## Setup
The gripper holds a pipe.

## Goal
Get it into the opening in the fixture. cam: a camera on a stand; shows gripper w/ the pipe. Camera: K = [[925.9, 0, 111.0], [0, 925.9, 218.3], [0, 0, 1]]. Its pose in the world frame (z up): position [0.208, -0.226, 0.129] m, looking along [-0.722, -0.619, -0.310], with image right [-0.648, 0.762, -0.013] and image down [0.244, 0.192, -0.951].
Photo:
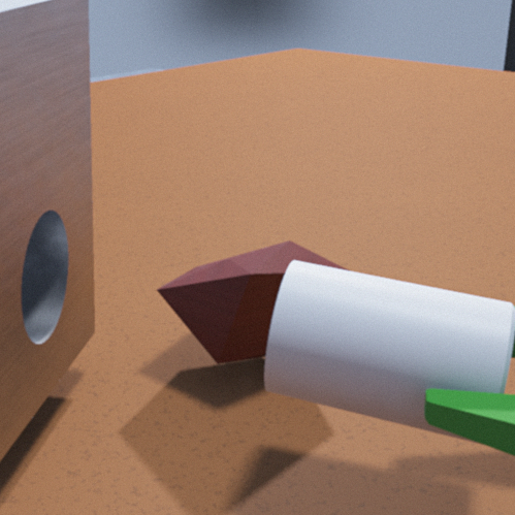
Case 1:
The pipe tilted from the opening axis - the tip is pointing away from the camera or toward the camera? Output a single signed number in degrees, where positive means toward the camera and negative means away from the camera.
-4
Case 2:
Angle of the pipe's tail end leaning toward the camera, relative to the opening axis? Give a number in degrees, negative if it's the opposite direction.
4
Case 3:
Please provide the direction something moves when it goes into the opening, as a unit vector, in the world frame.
[0.40, -0.92, 0.00]
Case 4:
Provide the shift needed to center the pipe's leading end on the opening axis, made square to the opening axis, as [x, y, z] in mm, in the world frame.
[-1.2, -0.5, 5.7]
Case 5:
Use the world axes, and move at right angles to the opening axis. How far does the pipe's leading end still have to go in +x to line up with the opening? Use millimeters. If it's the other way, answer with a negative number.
-1.2
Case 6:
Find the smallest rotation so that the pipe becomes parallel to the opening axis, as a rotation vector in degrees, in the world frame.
[4, 2, 6]
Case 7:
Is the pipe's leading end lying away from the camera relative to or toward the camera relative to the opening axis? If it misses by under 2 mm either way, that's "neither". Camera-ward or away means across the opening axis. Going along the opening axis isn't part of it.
neither
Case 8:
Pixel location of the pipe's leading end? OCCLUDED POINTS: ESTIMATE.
(281, 325)
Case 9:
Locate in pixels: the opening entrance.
(46, 276)
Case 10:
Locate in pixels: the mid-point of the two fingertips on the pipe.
(423, 364)
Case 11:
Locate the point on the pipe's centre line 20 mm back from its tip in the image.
(370, 345)
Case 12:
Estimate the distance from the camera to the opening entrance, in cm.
22.9 cm
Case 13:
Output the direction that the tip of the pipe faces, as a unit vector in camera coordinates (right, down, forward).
[-0.92, -0.18, 0.34]
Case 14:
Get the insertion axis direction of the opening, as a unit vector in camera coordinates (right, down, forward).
[-0.96, -0.08, 0.28]
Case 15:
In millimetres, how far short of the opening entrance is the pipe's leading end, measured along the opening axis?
57.9 mm
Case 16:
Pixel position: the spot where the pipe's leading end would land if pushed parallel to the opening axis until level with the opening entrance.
(45, 300)
